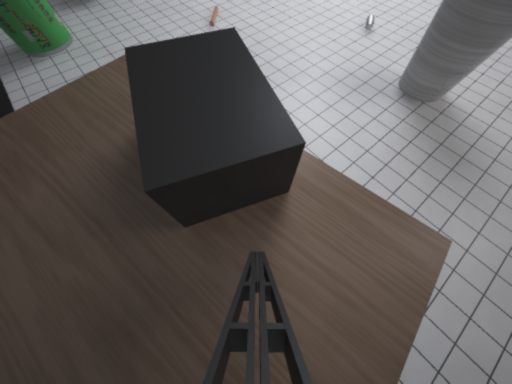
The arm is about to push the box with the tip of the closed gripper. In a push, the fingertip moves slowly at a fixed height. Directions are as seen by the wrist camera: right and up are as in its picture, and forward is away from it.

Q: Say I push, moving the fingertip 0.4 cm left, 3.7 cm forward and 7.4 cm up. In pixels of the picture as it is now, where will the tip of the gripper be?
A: (251, 143)

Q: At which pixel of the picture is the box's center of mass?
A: (210, 123)

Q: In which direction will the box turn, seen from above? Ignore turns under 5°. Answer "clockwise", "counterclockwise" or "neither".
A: counterclockwise
